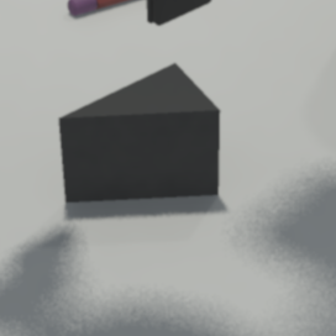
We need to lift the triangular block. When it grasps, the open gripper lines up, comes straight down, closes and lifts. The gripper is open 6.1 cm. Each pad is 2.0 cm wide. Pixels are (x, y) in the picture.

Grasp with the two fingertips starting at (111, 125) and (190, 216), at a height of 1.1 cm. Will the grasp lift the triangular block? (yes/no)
yes
